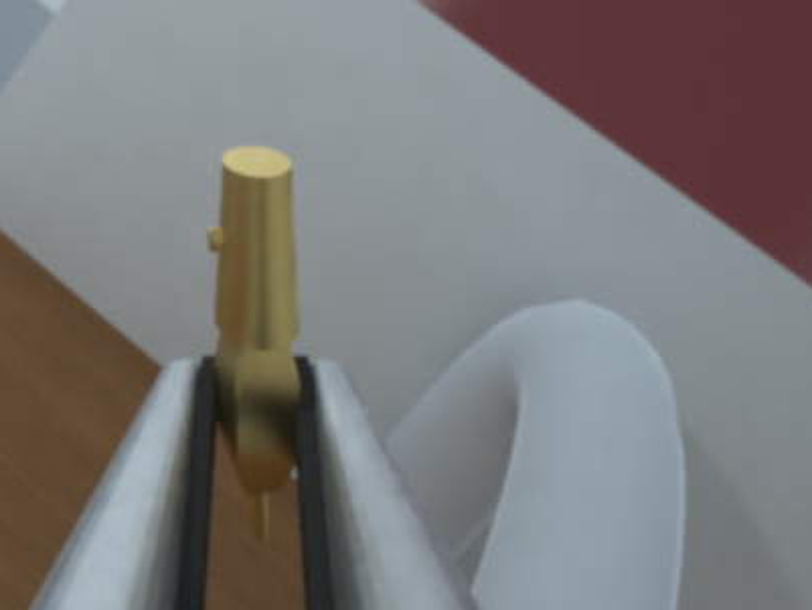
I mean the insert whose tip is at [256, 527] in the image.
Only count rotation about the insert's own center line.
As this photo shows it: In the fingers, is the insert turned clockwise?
no
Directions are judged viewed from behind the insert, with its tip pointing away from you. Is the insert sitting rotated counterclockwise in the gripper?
yes
